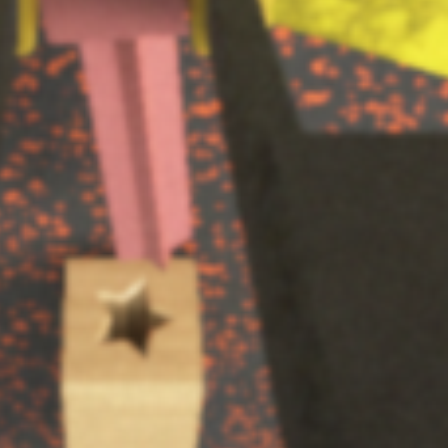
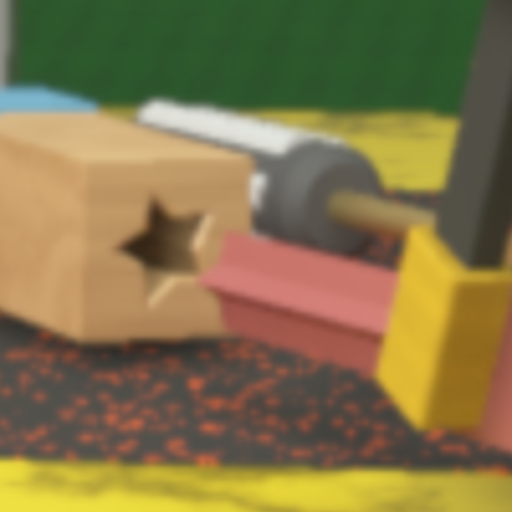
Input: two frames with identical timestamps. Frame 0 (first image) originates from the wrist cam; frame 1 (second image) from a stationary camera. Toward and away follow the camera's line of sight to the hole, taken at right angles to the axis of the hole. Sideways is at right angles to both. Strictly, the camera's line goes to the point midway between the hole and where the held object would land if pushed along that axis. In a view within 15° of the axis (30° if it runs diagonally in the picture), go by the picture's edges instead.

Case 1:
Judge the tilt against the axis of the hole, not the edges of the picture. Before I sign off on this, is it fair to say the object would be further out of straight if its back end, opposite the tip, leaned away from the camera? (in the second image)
Yes
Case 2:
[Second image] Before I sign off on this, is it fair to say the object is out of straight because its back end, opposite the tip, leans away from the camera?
Yes
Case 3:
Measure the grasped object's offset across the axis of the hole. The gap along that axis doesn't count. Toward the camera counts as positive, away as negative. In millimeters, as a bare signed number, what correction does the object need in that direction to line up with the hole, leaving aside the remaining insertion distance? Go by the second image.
-3.2
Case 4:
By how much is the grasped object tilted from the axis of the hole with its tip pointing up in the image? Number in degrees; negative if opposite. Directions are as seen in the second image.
-2
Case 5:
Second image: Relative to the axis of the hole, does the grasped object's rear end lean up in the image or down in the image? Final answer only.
up
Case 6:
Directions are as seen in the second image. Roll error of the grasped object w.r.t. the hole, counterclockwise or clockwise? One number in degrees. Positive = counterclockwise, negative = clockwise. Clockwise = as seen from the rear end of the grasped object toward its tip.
0
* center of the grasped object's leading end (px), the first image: (151,238)
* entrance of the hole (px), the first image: (132,318)
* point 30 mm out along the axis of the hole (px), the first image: (133,243)
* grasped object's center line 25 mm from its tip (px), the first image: (141,163)
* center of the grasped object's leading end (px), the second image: (238,279)
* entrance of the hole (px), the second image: (167,248)
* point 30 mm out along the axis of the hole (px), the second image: (252,277)
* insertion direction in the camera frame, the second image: [-0.41, 0.01, 0.91]
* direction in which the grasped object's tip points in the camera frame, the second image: [-0.50, 0.01, 0.87]
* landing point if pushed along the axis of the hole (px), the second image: (148,248)
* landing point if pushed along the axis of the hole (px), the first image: (147,318)
